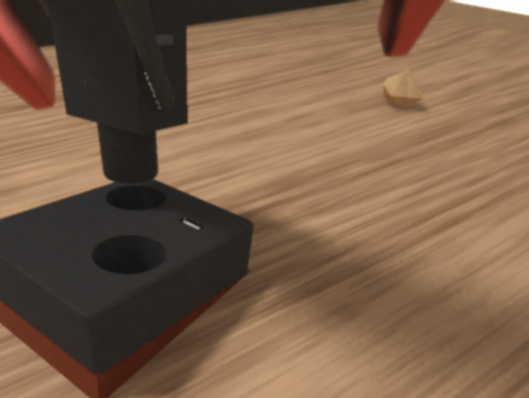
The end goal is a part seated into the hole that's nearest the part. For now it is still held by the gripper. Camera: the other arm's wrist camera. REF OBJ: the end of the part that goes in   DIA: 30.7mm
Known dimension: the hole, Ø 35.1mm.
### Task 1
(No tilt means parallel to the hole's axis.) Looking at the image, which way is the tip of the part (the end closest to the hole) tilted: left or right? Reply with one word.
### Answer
right
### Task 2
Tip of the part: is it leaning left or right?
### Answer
Right.
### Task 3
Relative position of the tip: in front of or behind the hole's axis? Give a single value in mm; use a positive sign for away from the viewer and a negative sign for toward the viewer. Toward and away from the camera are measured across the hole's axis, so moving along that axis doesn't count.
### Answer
-1.5
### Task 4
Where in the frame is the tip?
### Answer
(131, 174)
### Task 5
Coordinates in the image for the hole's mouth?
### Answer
(135, 197)
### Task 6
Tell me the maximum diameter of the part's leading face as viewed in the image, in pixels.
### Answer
52
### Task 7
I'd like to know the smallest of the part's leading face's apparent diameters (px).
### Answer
17
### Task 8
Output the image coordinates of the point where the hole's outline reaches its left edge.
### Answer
(105, 197)
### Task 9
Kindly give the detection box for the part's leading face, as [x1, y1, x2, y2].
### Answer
[104, 166, 157, 183]
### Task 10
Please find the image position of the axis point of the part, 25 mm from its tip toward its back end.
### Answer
(127, 128)
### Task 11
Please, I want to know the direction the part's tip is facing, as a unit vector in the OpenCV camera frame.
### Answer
[-0.04, 0.83, 0.56]
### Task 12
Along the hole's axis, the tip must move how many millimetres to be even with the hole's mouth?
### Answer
14.7 mm
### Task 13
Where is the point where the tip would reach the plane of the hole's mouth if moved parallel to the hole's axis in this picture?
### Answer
(132, 198)
